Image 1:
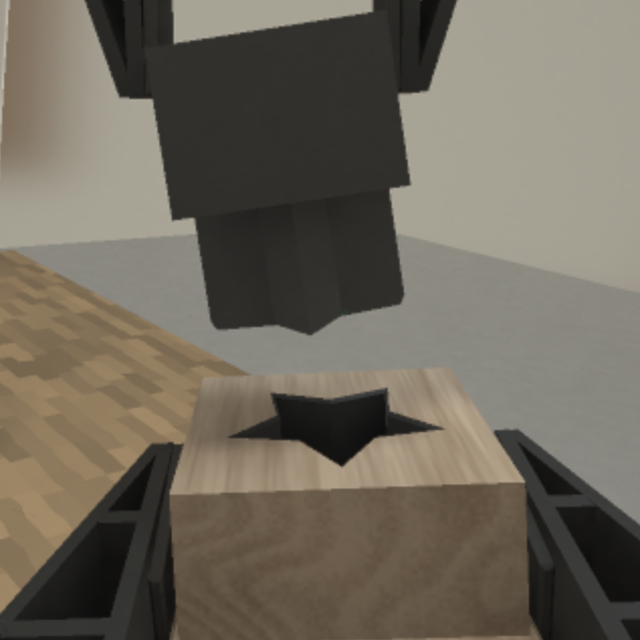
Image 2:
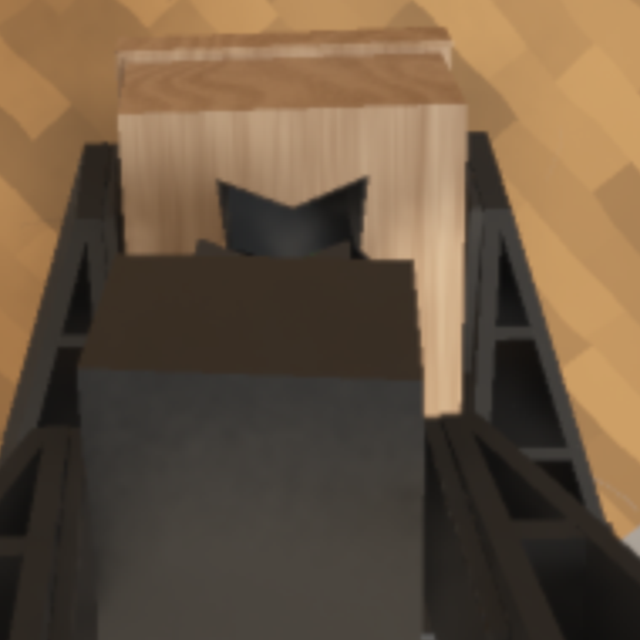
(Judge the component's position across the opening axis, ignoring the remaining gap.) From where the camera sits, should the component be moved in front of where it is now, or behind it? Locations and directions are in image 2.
behind
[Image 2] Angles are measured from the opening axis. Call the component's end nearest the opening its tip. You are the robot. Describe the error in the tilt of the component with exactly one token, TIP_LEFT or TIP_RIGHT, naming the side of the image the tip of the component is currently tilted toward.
TIP_RIGHT
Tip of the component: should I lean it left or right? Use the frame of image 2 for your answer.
Left.
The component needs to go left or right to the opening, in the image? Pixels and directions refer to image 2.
Right
